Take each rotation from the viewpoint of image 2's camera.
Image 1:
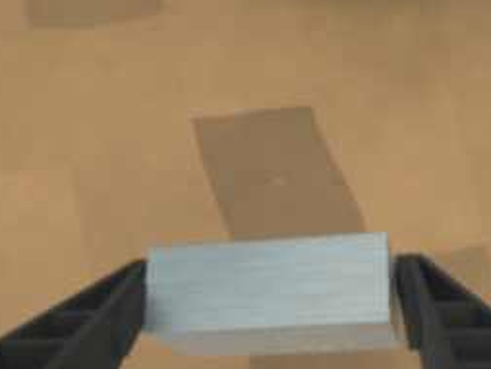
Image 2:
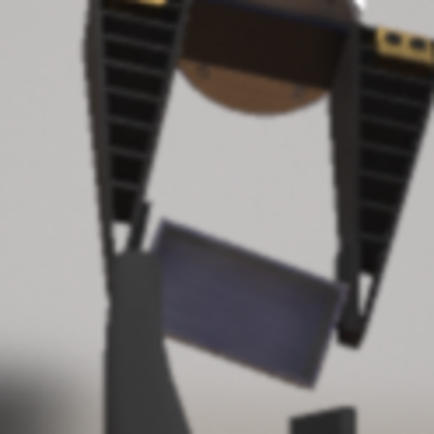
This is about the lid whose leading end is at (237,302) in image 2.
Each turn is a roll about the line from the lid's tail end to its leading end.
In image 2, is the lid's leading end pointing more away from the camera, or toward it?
Toward
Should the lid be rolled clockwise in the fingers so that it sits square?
No
